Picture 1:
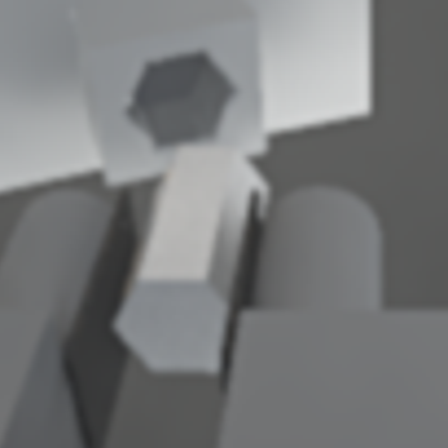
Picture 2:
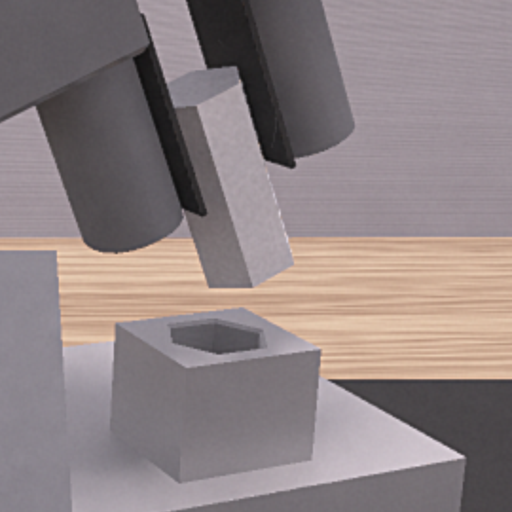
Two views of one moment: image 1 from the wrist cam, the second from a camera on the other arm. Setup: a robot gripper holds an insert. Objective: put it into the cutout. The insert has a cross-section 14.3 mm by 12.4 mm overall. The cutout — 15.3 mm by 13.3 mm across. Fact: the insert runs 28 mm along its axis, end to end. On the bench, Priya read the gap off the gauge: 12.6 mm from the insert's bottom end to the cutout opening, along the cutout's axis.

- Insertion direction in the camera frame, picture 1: [-0.38, -0.57, 0.73]
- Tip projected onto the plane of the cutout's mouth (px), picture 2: (243, 348)
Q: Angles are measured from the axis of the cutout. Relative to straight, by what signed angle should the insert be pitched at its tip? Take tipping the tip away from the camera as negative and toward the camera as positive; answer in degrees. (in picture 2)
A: +12°
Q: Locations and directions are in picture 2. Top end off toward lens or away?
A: toward
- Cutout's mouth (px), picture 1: (181, 102)
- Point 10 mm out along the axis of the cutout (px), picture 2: (220, 271)
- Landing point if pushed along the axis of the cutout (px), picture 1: (189, 142)
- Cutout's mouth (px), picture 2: (216, 335)
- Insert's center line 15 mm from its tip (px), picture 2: (220, 172)
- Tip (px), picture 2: (249, 265)
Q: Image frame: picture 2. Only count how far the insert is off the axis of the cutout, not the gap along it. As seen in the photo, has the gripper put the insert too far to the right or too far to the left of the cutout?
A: It has put it too far to the right.
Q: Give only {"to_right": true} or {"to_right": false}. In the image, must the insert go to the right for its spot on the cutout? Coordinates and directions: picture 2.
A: {"to_right": false}
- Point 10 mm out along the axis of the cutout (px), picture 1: (198, 137)
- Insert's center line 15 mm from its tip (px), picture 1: (195, 256)
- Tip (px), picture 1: (212, 188)
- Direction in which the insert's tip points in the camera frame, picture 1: [0.00, -0.60, 0.80]
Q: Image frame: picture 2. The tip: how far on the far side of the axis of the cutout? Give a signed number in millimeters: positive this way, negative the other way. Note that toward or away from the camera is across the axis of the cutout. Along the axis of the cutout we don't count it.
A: -4.9
